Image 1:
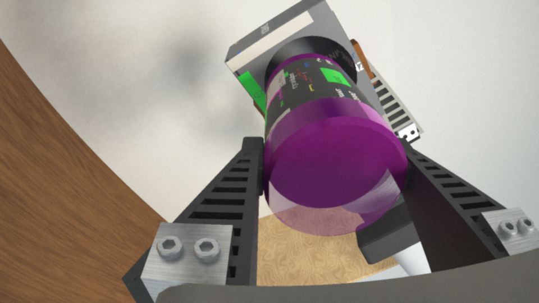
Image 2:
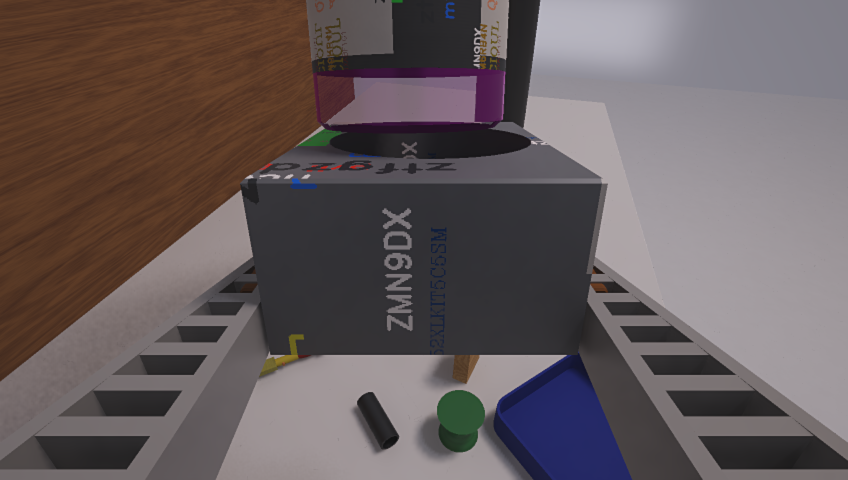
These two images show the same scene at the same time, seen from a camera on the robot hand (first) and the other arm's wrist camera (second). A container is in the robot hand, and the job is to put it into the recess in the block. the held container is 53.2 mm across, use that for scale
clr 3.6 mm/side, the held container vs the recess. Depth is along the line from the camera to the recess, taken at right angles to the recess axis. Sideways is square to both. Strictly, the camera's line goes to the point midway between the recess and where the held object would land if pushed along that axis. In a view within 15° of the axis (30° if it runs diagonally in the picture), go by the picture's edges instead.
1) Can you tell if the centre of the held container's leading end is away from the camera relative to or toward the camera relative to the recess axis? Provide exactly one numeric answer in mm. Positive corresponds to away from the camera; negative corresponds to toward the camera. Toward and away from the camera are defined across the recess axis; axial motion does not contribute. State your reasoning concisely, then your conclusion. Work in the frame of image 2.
Image 2: leading end at [410, 126], recess at [430, 138]
Image 1: leading end at [308, 93], recess at [311, 82]
Let g be the gap along the axis, d the offset away from image 2's camera, and s the offset to the right in image 2
s ≈ -5.8 mm
In image 2 it looks 3.5 mm out along the axis: 0.99 g + 0.16 d = 3.5
In image 1 it looks 5.5 mm out along the axis: 0.39 g - 0.92 d - 0.09 s = 5.5
Solving: g = 4.1 mm, d = -3.7 mm
Final answer: -3.7
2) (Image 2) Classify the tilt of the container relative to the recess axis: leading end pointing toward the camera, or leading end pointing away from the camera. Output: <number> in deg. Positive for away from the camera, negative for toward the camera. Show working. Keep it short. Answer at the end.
Leading end at [410, 126]
30 mm back along its center line: [408, 11]
If it were straight, that would be at [409, 10]
The difference has a component of 0.9 px away from the camera
At about 0.47 px/mm, that's 0.9 / 0.47 = 1.9 mm
Its tail end leans asin(1.9 / 30) = 4° that way, so its leading end points toward the camera
Final answer: -4
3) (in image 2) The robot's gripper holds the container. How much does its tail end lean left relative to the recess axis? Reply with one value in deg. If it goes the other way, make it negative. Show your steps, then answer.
Leading end at [410, 126]
30 mm back along its center line: [408, 11]
If it were straight, that would be at [409, 10]
The difference has a component of 1.1 px left
At about 3.73 px/mm, that's 1.1 / 3.73 = 0.3 mm
Its tail end leans asin(0.3 / 30) = 1° that way, so its leading end points right
Final answer: 1
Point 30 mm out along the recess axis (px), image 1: [321, 101]
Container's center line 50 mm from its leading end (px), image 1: [320, 129]
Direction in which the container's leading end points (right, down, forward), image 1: [0.00, -0.52, 0.86]
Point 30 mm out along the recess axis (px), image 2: [430, 28]
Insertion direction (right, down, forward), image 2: [0.00, 0.92, 0.39]
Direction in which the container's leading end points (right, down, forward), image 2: [0.01, 0.94, 0.33]
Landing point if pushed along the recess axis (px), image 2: [410, 140]
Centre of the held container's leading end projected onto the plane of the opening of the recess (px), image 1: [307, 91]
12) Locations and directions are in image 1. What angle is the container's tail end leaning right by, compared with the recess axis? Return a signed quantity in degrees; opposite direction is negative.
-1
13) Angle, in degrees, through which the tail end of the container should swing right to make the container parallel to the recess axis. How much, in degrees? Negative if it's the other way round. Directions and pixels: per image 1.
1
